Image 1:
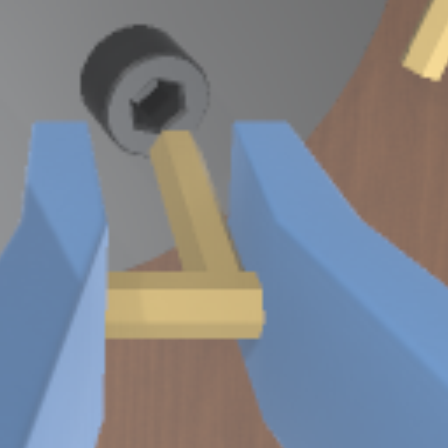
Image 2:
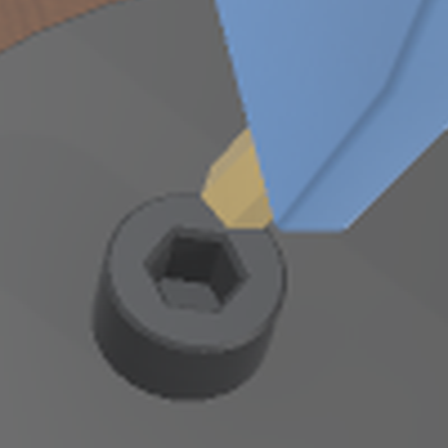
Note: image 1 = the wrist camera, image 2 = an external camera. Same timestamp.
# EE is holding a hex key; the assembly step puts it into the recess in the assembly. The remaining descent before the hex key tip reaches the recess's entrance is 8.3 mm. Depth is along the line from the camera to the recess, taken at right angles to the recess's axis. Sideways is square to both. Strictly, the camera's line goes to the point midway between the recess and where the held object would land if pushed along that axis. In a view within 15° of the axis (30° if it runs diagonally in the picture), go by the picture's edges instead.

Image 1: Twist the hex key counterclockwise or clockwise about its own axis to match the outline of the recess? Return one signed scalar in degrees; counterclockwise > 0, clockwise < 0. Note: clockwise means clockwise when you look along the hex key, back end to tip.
-19
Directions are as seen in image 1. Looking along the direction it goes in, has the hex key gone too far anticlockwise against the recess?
Yes
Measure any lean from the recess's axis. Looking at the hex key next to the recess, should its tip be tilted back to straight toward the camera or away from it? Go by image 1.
Its tip should be tilted back toward the camera.
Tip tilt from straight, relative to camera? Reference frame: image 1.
15° away from the camera.
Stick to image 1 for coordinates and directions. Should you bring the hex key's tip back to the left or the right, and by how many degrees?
The left, 10°
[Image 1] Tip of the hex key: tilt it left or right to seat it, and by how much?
Left by 10°
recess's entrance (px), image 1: (158, 106)
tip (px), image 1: (174, 149)
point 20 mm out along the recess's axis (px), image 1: (239, 196)
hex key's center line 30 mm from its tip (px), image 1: (222, 296)
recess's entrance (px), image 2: (196, 269)
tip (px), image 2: (235, 198)
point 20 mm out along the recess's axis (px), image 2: (237, 126)
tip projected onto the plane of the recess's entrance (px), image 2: (217, 256)
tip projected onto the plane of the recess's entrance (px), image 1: (143, 114)
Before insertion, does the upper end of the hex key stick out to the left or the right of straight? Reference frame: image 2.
right
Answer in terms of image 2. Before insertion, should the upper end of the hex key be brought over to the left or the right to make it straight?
left
